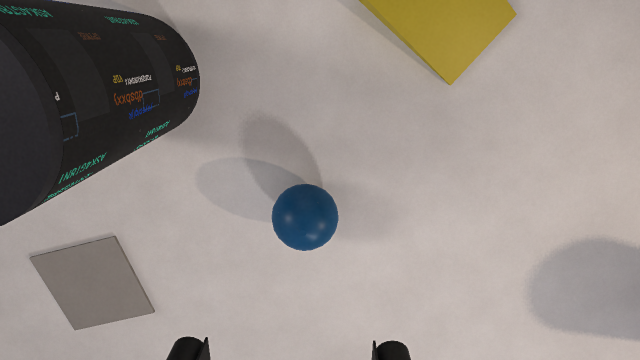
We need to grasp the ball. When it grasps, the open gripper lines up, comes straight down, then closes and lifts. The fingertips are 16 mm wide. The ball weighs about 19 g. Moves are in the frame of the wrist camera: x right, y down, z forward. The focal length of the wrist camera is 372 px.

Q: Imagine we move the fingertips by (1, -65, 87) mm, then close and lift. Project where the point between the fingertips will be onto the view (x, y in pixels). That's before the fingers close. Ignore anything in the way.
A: (305, 159)

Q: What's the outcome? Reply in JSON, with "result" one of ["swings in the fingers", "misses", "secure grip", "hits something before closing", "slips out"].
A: {"result": "misses"}

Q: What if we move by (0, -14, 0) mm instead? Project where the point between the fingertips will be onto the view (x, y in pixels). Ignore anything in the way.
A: (290, 312)
